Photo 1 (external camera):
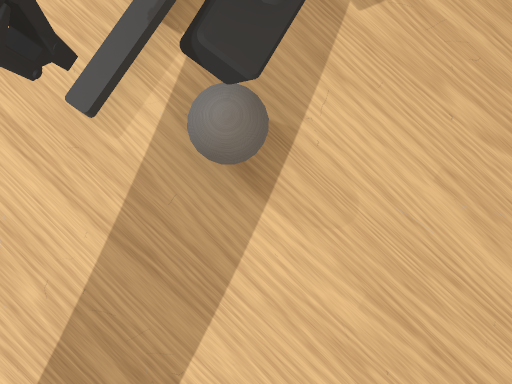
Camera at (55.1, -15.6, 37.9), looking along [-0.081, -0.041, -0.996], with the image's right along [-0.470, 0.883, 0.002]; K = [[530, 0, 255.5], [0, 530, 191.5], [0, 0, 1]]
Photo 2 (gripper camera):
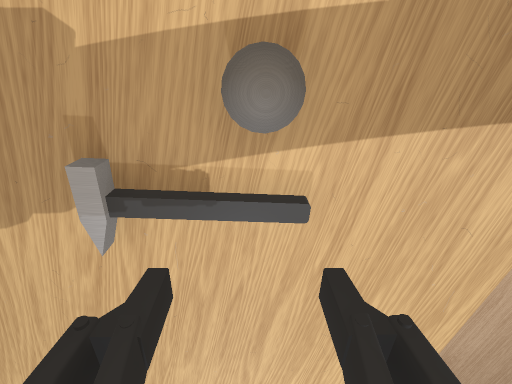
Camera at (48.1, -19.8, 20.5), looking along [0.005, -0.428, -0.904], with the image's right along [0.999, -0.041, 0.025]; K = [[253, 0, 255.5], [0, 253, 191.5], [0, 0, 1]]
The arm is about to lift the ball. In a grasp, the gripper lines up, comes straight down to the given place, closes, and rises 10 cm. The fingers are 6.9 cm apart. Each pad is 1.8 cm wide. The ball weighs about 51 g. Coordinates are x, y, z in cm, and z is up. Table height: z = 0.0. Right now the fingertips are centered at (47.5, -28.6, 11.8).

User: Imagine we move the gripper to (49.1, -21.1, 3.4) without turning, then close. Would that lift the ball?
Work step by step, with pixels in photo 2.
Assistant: Open fingertips: (211, 93) and (319, 96)
Their height above the table: 3.4 cm
Way in: clear.
The fingers overlap it by 2.1 cm from their tips.
Width at the pads: 5.2 cm
Once gripped, the pads press on it about 10° from head-on.
Weight: about 51 g
Center of mass: (263, 90), 0.2 cm horizontally from the middle of where it's gripped
The pads can hold that.
Answer: Yes
